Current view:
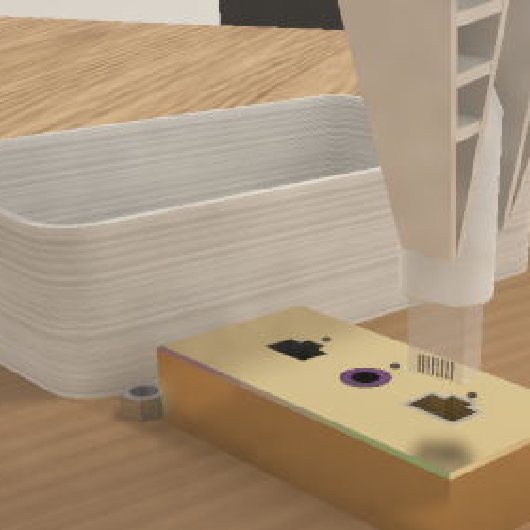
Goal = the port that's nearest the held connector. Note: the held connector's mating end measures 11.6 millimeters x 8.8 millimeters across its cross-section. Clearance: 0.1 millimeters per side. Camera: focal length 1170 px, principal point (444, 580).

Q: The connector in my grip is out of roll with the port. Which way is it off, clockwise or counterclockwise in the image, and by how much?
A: Counterclockwise, by 13°.
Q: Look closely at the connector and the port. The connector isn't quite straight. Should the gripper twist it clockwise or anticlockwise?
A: clockwise
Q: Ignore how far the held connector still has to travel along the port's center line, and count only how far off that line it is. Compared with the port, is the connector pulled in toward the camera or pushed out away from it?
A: Pulled in
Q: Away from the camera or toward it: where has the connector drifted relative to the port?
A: Toward it
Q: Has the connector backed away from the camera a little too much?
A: No
